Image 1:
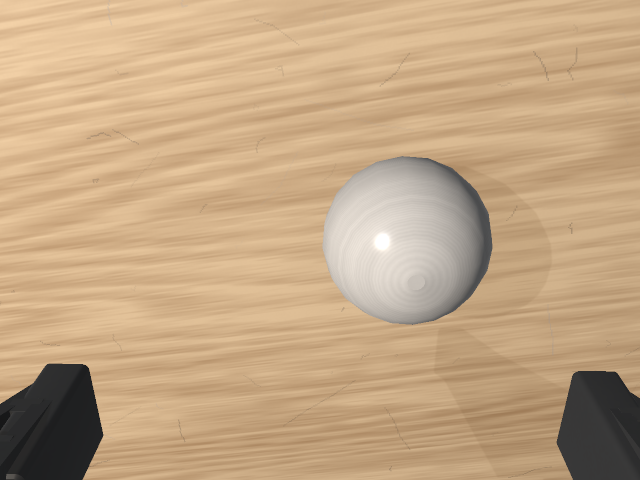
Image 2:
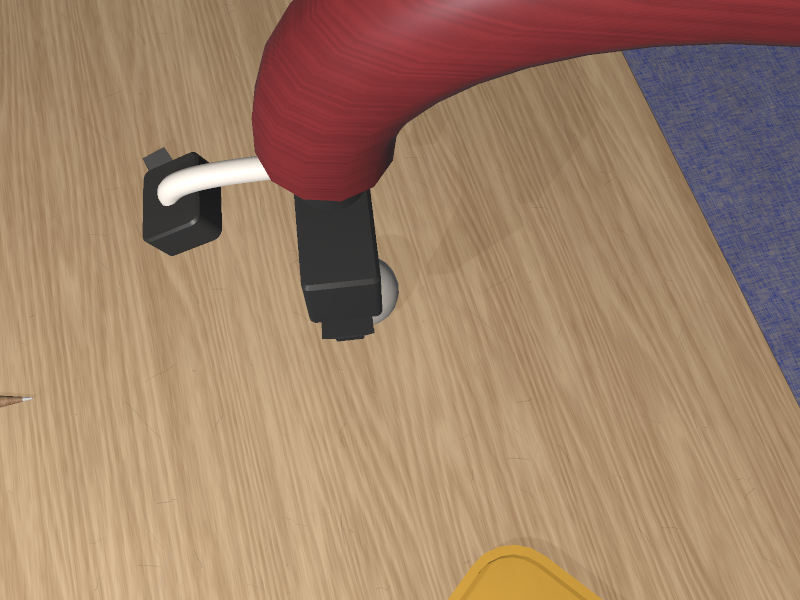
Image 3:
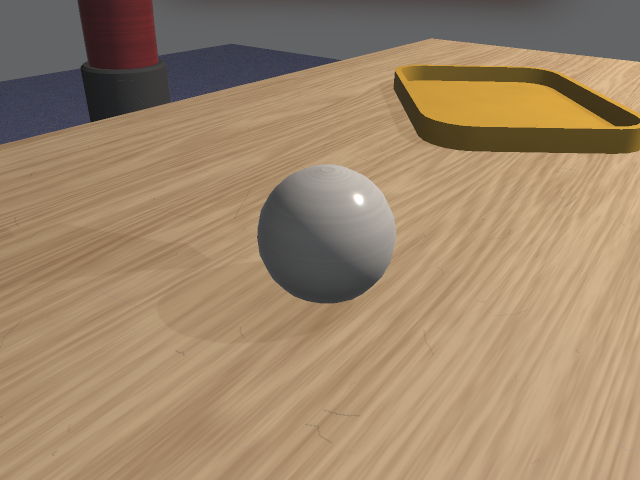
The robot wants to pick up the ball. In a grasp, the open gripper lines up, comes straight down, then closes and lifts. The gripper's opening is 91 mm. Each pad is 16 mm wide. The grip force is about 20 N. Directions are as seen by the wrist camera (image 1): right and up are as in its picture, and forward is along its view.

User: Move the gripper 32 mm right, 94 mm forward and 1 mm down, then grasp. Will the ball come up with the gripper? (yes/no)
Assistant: no
